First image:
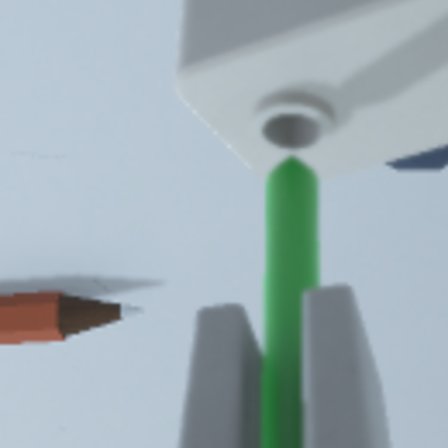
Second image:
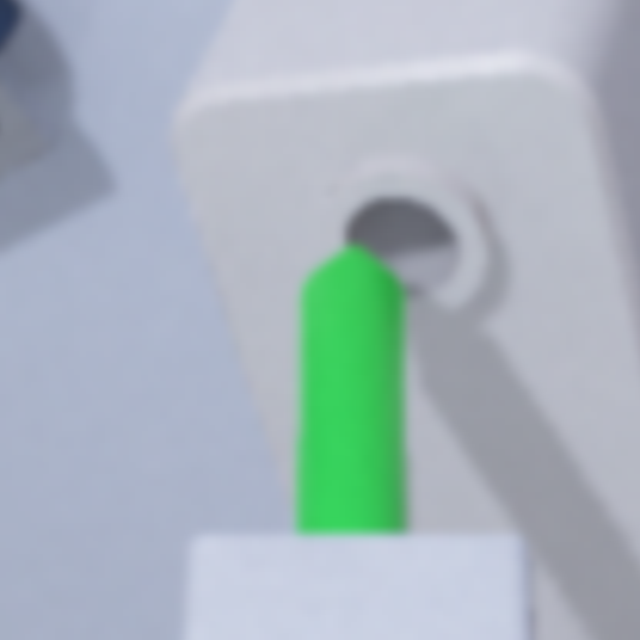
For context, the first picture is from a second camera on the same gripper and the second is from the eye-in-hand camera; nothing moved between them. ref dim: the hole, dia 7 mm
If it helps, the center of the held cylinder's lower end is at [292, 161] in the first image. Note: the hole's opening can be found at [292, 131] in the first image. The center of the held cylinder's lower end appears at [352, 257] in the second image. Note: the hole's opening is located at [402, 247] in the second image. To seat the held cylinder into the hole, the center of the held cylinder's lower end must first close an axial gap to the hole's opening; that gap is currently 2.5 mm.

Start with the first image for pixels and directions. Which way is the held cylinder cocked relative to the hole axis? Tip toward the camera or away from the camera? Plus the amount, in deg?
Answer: away, 14.7°
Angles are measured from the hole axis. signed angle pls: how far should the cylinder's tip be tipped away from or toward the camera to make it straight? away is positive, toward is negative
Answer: -14.7°
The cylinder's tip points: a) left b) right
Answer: a
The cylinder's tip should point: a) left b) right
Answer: b
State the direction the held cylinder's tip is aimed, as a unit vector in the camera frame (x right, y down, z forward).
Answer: [0.00, -0.75, 0.66]
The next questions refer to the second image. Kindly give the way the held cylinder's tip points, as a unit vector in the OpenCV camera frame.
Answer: [0.00, -0.75, 0.66]
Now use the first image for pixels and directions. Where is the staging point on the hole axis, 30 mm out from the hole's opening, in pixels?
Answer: [282, 360]
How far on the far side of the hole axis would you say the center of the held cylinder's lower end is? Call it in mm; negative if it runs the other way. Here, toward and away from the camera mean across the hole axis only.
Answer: 2.4
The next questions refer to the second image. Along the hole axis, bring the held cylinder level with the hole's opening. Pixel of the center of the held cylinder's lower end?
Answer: [362, 233]
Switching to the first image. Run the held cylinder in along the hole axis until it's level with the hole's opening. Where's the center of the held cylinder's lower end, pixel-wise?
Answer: [293, 144]
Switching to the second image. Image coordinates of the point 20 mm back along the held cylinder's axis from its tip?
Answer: [352, 500]
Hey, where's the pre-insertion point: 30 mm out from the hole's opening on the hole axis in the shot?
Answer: [270, 571]
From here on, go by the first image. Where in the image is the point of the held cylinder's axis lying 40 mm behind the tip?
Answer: [292, 425]
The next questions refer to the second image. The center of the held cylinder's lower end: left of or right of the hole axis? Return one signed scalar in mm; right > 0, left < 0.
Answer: -2.4
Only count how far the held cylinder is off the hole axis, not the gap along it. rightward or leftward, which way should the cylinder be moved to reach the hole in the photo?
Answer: rightward
